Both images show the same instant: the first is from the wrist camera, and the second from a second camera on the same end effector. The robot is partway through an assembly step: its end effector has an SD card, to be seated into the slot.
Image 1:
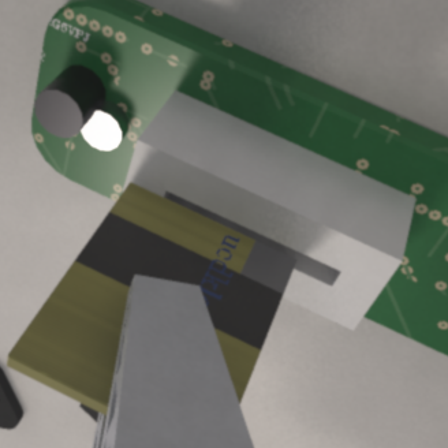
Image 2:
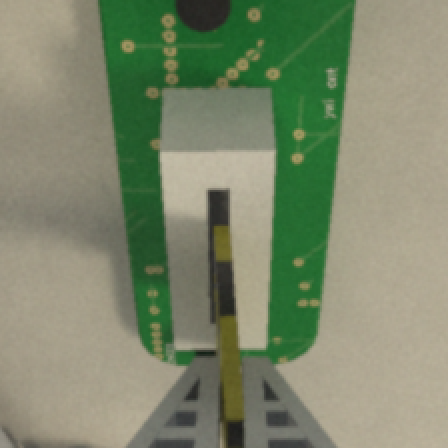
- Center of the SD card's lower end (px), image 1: (211, 225)
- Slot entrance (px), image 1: (249, 238)
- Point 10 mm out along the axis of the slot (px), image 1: (226, 287)
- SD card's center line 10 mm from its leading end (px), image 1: (184, 274)
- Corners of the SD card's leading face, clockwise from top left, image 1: (130, 180), (297, 258), (291, 269), (127, 192)
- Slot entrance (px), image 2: (219, 261)
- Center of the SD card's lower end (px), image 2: (222, 290)
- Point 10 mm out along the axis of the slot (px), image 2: (219, 314)
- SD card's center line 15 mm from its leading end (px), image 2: (227, 371)
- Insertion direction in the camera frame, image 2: [-0.02, -0.78, 0.63]
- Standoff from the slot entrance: 0 mm
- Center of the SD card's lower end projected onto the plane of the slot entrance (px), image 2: (222, 289)
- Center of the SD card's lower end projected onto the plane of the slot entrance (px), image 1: (211, 223)
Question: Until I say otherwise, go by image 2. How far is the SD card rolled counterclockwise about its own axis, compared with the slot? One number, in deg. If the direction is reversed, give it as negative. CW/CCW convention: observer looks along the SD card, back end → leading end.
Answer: 0
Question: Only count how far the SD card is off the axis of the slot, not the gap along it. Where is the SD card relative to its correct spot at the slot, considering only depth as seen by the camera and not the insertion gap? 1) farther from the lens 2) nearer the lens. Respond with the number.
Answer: 1
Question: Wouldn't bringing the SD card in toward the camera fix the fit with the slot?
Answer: Yes
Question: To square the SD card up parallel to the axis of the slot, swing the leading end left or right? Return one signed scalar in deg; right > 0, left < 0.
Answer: 2
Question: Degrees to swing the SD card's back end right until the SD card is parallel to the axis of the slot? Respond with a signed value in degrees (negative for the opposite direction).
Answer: -2
